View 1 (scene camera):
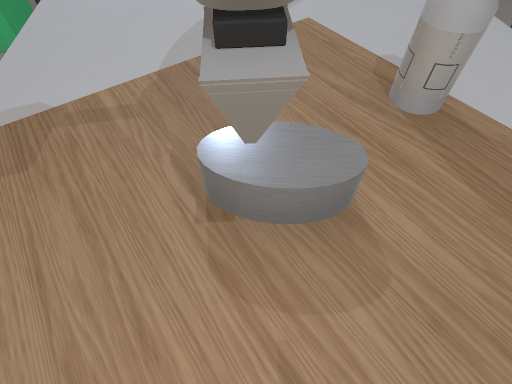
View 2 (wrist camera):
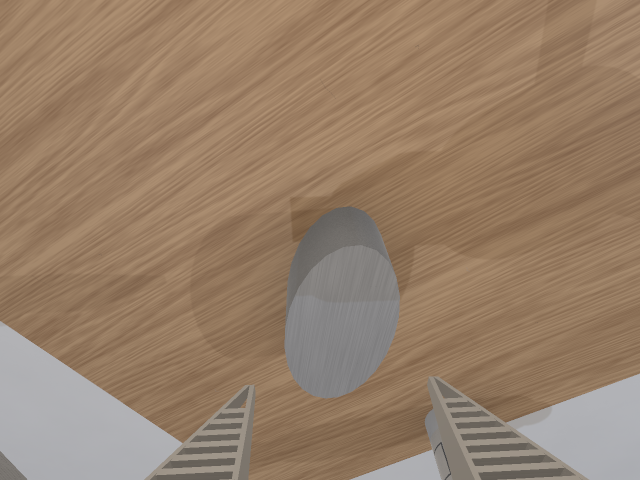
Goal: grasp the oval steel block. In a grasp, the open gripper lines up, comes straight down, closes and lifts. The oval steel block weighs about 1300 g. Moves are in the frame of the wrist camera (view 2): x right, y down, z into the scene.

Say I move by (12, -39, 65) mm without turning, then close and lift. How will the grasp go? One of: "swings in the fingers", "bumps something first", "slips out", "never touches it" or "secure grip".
bumps something first

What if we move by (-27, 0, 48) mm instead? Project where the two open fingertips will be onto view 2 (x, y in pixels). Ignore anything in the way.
(216, 350) and (345, 344)

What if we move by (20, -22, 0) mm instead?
(310, 327) and (482, 320)

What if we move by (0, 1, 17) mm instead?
(262, 375) and (416, 368)
